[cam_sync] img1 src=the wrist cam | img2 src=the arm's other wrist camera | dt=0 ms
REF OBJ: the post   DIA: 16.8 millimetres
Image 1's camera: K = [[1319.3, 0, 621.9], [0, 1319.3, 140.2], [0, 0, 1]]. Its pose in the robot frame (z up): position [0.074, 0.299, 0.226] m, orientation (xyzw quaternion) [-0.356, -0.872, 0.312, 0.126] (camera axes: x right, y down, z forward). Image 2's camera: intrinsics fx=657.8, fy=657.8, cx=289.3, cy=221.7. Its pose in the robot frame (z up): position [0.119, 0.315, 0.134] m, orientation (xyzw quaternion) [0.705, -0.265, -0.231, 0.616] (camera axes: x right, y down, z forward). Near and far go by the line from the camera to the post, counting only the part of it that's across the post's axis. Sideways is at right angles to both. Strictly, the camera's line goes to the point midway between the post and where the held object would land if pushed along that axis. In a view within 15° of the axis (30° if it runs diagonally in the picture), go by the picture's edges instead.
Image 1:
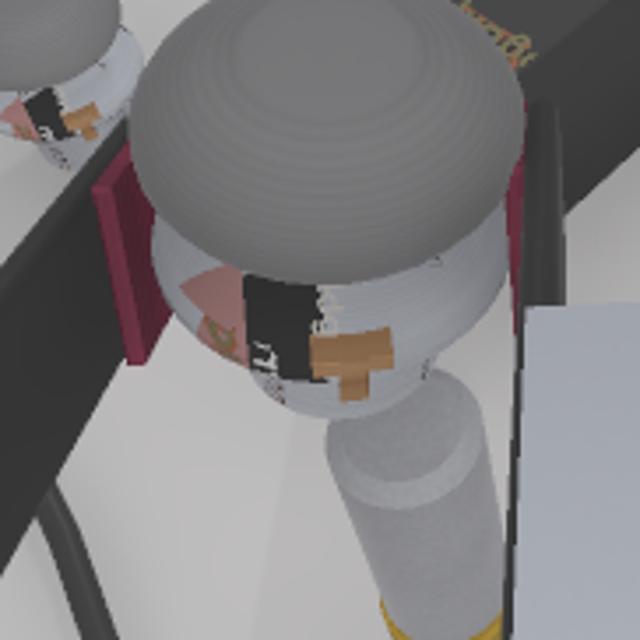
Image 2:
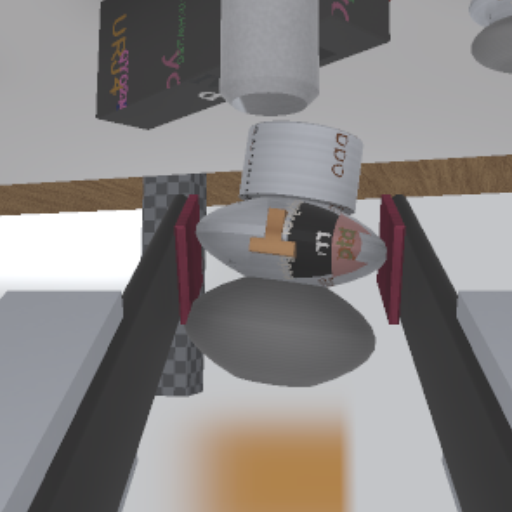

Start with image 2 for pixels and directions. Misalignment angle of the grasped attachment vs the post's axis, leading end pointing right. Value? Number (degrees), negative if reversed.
8
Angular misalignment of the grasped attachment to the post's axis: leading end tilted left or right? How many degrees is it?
8° right
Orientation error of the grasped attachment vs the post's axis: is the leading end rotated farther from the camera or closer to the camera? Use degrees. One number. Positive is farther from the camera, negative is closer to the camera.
-1
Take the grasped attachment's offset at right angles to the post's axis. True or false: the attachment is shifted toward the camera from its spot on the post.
False
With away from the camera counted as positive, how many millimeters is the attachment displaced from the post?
9.7 mm
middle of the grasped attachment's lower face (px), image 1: x=343, y=333
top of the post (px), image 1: x=402, y=425
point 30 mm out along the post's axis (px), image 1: x=356, y=265
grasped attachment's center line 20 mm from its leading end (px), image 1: x=337, y=220
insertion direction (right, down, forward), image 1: [0.00, 0.63, 0.77]
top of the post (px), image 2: x=269, y=104
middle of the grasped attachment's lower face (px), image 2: x=306, y=137
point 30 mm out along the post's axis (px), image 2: x=268, y=283
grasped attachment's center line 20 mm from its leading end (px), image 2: x=291, y=245
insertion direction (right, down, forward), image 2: [0.00, -0.99, 0.14]
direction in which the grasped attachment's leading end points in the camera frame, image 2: [0.14, -0.98, 0.11]
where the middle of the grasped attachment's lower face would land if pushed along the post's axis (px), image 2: x=306, y=121
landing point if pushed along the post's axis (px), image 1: x=348, y=347
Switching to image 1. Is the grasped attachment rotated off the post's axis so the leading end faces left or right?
left
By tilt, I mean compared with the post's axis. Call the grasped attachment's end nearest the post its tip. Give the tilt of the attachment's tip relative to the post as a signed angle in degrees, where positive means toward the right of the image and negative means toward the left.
-8°
